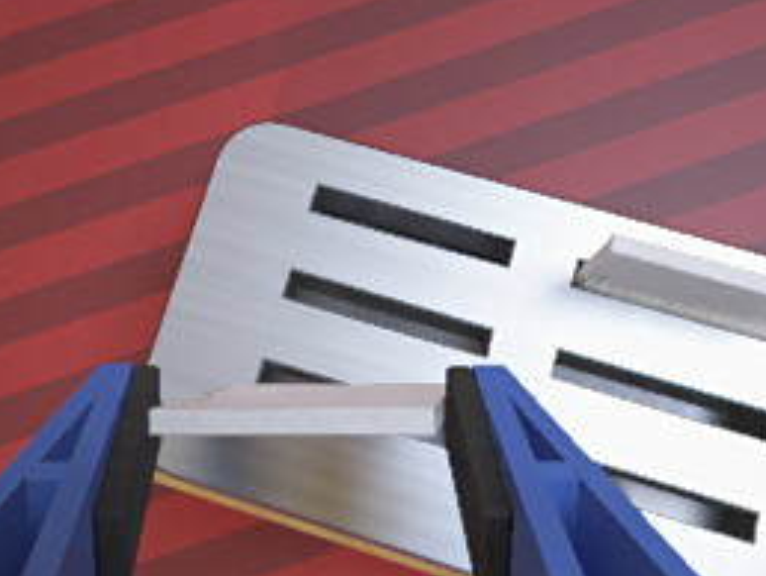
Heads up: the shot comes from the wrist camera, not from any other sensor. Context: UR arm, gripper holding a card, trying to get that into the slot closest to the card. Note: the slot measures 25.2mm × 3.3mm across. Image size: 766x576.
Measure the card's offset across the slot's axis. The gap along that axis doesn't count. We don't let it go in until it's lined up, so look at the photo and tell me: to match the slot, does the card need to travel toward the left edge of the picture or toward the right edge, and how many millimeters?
Toward the right edge, 2 mm
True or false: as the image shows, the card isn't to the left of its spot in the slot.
False
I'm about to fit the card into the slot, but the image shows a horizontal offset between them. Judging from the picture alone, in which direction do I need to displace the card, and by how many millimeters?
Right, 2 mm.
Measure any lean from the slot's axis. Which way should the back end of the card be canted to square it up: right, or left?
It should be canted right.
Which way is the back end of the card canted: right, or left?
It's canted left.
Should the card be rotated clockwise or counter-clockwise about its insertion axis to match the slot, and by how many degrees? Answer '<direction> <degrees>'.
clockwise 17
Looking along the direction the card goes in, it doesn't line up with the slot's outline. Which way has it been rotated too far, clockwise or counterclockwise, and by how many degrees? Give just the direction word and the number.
counterclockwise 17
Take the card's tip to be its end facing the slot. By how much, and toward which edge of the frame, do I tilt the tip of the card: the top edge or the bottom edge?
8° toward the bottom edge
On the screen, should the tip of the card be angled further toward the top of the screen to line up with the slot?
No
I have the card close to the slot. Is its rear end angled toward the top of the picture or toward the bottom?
Bottom
